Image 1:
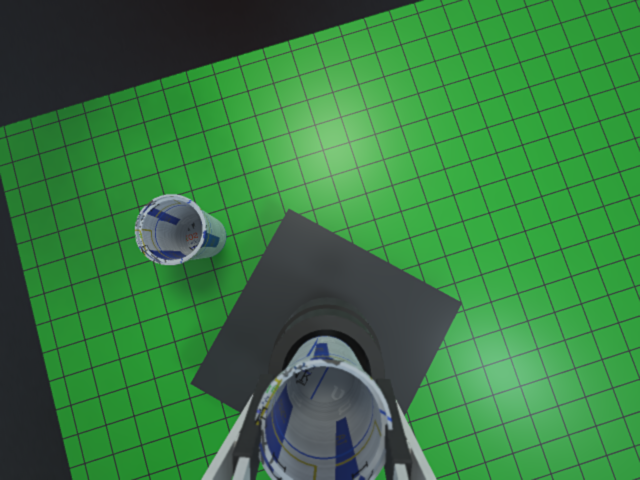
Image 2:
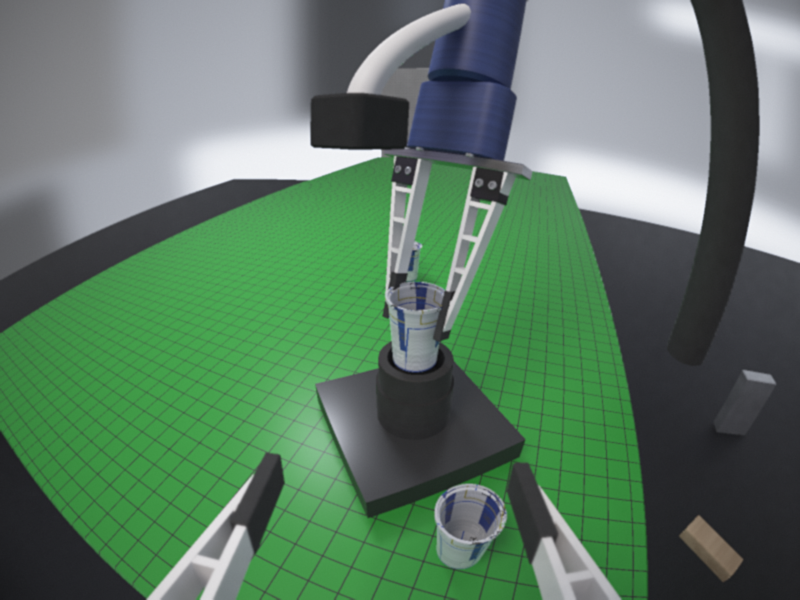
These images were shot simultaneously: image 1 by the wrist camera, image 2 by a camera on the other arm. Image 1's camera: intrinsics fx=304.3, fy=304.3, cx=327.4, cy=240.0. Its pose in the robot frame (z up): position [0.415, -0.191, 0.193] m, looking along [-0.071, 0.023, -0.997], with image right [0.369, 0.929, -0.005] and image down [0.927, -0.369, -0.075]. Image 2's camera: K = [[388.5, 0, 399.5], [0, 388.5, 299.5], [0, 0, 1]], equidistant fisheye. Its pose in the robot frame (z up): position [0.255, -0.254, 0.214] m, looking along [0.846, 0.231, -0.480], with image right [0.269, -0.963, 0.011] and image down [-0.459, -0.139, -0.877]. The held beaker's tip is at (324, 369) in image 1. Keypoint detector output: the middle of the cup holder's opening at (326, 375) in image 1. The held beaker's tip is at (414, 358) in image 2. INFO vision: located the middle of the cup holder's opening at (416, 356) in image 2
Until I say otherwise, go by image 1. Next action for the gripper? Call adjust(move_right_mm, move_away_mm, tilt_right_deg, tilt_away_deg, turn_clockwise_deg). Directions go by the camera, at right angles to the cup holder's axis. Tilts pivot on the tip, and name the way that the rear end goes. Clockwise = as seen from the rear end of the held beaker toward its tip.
adjust(0.8, 2.3, 0, 0, 0)
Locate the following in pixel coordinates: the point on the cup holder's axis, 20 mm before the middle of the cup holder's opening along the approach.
(325, 394)
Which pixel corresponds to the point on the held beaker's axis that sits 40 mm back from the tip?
(323, 416)
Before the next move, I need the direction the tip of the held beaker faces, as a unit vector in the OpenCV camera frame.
[0.00, 0.07, 1.00]
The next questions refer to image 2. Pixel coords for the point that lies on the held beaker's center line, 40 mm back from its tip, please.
(416, 306)
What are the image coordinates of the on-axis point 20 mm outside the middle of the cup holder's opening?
(417, 331)
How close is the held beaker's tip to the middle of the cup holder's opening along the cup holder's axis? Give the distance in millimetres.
0 mm
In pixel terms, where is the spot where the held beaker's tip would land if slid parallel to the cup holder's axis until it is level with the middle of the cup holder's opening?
(414, 358)
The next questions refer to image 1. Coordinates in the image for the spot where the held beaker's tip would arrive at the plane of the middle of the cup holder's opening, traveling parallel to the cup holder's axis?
(324, 369)
